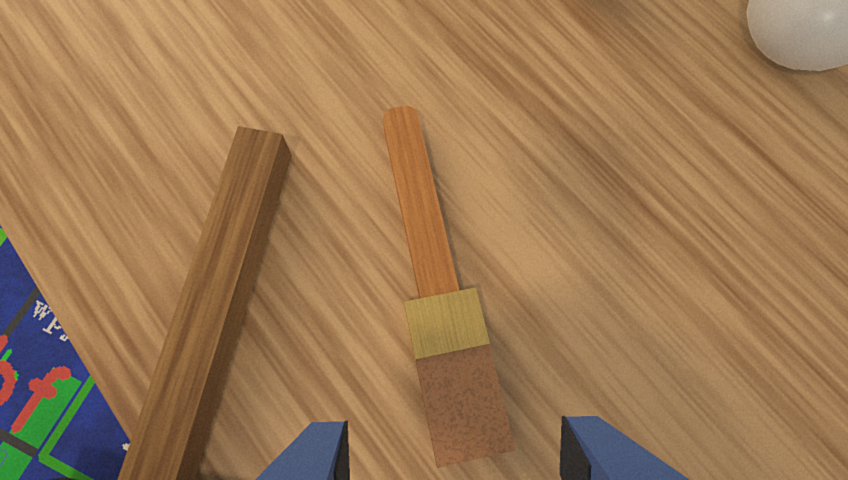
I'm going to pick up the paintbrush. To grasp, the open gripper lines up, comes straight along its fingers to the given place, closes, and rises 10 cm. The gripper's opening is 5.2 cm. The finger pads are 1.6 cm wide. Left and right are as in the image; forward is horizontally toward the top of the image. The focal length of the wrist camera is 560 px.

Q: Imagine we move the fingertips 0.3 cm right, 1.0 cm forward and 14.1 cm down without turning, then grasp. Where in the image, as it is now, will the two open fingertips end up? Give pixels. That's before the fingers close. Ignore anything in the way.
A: [387, 419] and [493, 416]

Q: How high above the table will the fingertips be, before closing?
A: -2.7 cm

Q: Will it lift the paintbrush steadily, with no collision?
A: No
